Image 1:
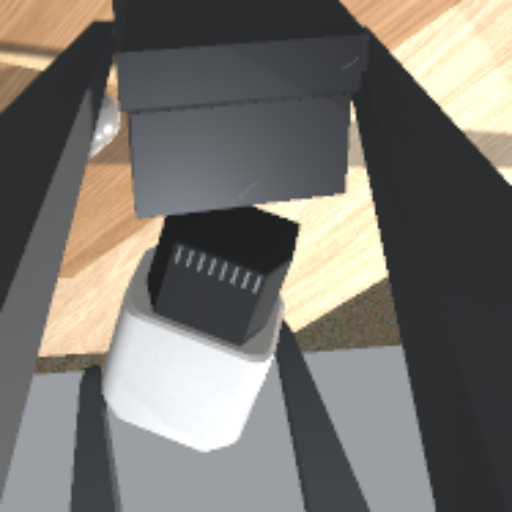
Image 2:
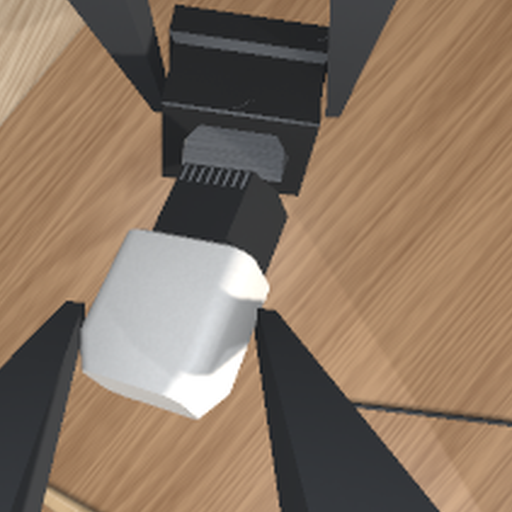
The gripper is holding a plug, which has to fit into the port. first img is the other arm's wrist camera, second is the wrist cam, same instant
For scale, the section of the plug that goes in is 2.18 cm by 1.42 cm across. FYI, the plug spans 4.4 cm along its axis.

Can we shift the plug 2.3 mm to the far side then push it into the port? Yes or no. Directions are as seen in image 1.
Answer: No. Swing the plug's tail end 15 degrees right and 6 degrees to the near side, pivoting on its leading end. Twist it 23 degrees clockwise, as seen from its tail end. Then make that move, and push it straight in.
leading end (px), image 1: (231, 228)
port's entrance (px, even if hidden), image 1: (229, 163)
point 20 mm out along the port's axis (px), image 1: (229, 264)
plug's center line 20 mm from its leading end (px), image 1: (202, 313)
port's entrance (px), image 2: (234, 153)
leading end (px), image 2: (229, 188)
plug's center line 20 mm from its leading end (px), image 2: (191, 275)
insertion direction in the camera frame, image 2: [0.12, -0.85, 0.51]
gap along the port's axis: 10.8 mm
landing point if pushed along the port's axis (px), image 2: (235, 146)
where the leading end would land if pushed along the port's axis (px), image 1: (232, 171)

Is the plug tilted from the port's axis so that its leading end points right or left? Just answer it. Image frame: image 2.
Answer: right

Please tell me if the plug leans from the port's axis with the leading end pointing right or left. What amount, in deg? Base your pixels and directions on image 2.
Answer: 14 degrees right
